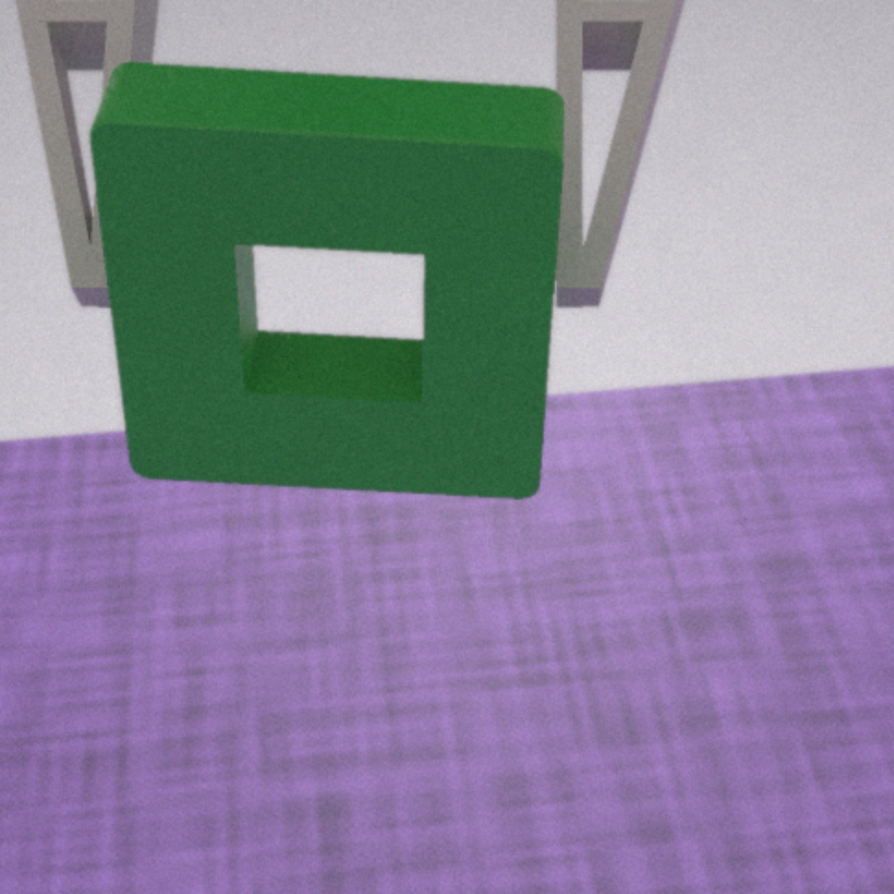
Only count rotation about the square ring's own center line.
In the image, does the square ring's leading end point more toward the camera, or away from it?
Toward

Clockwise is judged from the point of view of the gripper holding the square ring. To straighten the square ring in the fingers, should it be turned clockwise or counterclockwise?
Clockwise

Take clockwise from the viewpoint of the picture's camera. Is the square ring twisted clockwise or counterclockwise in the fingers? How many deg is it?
3.5° clockwise
